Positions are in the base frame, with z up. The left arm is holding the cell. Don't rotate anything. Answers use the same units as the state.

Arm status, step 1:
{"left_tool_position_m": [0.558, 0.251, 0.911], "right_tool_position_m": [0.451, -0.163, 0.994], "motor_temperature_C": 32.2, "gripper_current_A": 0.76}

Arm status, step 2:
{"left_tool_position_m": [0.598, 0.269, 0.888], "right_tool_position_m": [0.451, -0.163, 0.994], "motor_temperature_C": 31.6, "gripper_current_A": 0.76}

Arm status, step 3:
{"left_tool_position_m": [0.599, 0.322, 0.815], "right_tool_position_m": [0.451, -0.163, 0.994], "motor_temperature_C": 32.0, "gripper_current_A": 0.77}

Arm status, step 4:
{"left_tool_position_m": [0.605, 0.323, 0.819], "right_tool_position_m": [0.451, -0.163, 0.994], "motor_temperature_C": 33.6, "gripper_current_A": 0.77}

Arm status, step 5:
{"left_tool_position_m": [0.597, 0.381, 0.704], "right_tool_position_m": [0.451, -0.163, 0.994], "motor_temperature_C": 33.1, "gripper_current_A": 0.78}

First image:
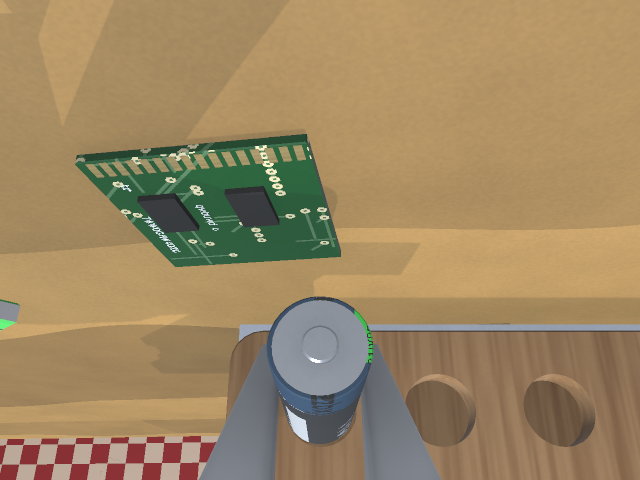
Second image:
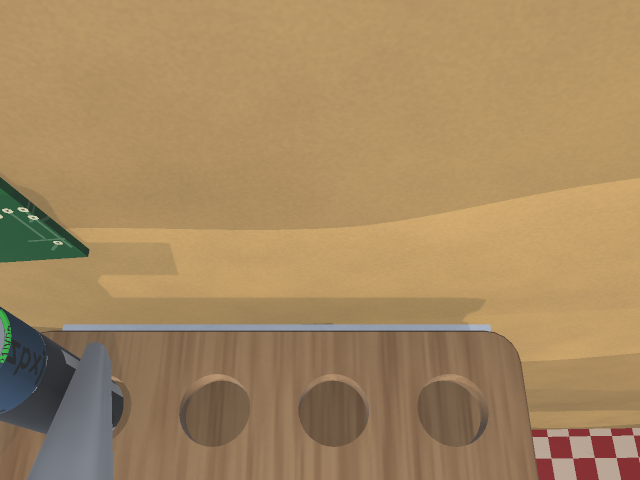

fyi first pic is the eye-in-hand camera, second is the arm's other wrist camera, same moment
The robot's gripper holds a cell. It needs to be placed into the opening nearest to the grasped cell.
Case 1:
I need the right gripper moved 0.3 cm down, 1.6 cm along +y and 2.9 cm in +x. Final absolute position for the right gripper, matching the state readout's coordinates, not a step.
[0.480, -0.147, 0.991]
